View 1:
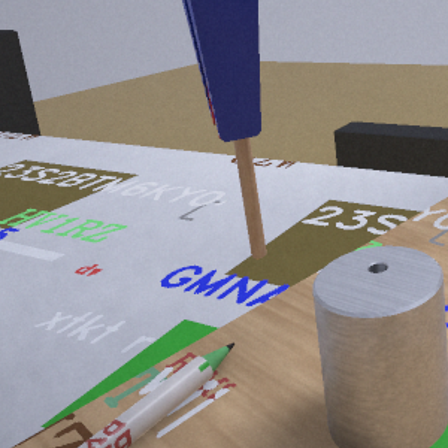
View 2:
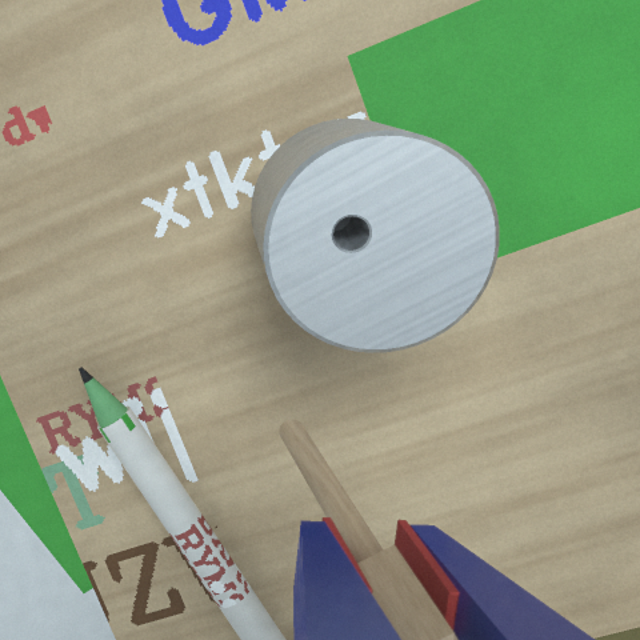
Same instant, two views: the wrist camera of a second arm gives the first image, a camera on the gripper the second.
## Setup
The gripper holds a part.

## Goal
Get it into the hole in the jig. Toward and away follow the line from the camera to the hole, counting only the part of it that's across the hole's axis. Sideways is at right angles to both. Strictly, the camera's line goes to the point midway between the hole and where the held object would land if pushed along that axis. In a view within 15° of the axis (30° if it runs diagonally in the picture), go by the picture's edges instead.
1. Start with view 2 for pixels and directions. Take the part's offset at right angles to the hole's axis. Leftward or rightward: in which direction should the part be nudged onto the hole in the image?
Rightward
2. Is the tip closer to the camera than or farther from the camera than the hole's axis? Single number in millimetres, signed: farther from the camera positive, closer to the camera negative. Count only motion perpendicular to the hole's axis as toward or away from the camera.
26.0
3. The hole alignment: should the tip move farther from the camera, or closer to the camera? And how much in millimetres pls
Closer, 26.0 mm
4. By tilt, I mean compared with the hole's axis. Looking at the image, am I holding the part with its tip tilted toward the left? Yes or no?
Yes
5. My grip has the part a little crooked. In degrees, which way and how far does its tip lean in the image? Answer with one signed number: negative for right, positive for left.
6°
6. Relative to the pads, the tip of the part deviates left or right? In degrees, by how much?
0°
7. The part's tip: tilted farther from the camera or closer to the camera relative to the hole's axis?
Closer
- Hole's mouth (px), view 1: (377, 267)
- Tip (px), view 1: (259, 255)
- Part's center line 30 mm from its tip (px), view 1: (245, 166)
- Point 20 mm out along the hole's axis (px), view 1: (372, 209)
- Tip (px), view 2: (290, 429)
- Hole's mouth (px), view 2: (351, 233)
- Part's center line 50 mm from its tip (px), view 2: (378, 573)
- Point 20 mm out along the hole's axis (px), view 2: (369, 252)
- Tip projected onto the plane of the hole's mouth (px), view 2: (286, 410)
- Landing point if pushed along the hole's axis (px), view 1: (263, 286)
